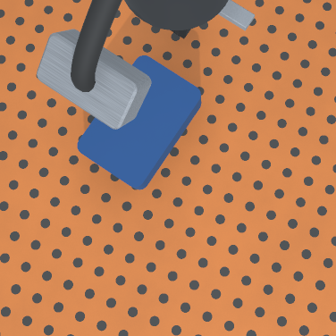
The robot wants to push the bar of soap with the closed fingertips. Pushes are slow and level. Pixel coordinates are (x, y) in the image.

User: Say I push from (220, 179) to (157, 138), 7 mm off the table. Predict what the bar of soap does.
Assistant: It slides along with almost no turn.
